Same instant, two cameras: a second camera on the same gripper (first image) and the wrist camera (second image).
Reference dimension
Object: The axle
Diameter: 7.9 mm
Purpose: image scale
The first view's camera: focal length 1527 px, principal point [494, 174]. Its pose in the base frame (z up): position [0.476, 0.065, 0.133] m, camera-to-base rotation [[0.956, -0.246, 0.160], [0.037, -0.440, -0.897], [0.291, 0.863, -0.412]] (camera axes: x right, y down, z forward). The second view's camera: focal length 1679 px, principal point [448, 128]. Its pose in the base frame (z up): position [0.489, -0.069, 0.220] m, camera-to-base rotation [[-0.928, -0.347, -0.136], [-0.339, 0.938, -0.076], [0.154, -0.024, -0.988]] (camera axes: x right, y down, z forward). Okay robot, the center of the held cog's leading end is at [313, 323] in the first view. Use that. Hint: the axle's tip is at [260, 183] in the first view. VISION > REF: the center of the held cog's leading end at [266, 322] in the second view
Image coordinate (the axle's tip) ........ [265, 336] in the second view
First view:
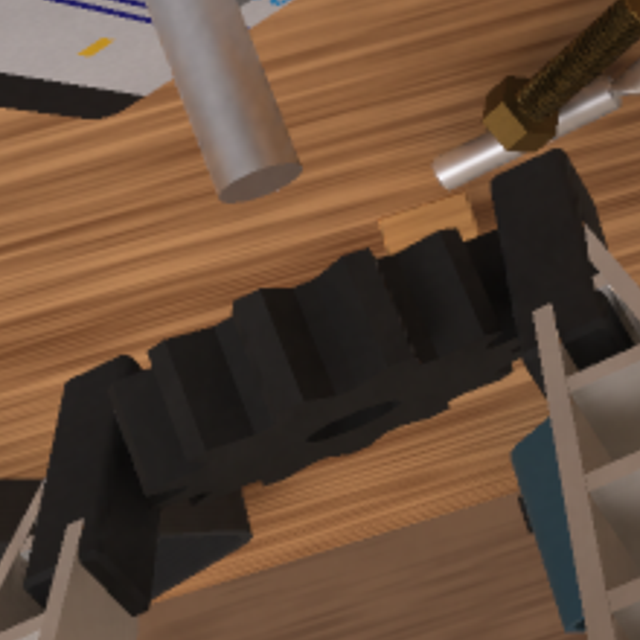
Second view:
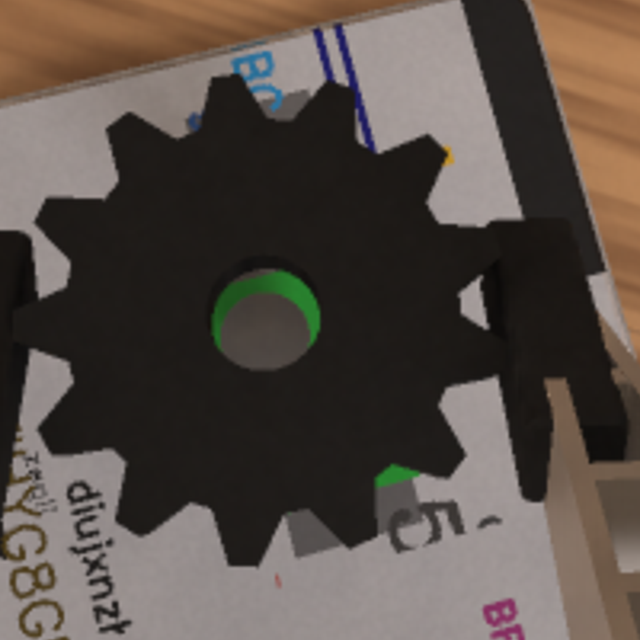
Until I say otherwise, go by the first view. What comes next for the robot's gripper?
It's lined up and straight, so slide it straight on.
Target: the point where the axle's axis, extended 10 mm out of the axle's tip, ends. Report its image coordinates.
[300, 285]
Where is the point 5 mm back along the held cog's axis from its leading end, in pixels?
[334, 376]
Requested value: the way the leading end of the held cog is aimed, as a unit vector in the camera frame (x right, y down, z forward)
[-0.40, -0.88, 0.26]
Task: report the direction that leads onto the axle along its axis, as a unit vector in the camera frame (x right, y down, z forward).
[-0.38, -0.89, 0.25]
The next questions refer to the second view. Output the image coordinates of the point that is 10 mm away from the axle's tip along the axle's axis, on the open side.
[265, 326]
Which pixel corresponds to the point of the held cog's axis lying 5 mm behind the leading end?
[265, 317]
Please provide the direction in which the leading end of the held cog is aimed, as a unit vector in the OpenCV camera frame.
[-0.09, 0.20, 0.98]
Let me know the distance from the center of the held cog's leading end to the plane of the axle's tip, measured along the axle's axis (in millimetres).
13.6 mm
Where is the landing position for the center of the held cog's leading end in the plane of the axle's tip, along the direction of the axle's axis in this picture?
[266, 336]
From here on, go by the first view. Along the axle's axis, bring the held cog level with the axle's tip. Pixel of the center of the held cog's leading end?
[259, 184]
